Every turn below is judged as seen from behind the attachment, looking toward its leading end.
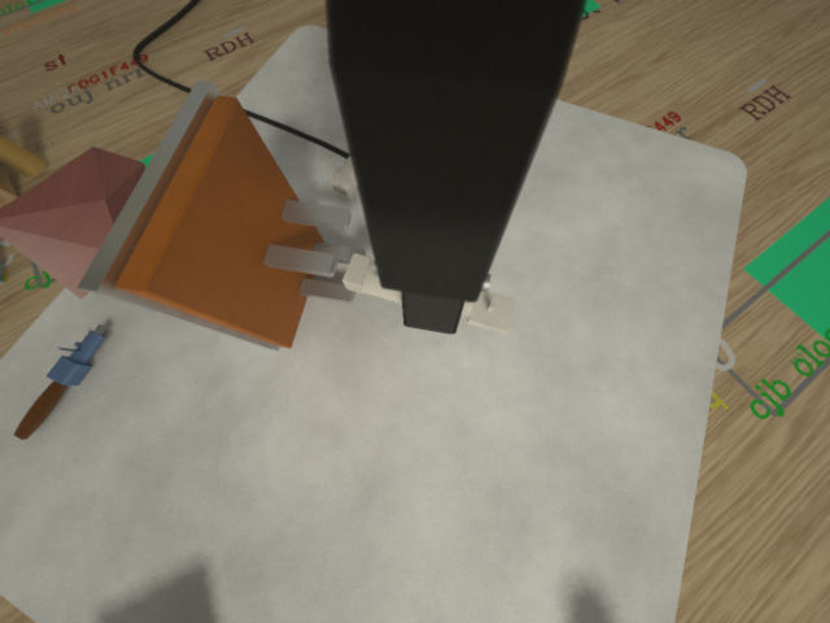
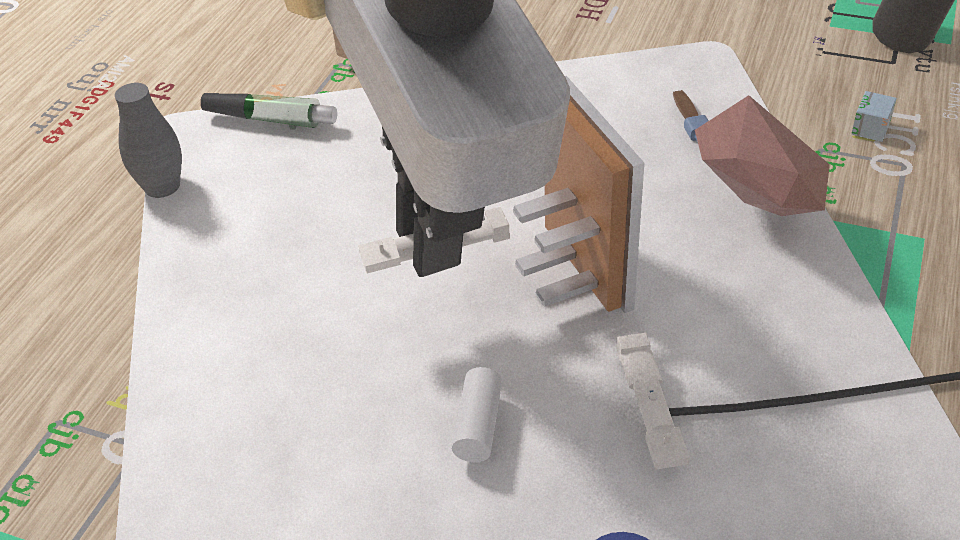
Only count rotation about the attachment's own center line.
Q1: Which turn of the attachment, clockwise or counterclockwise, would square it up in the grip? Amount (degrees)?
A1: clockwise, 11 degrees
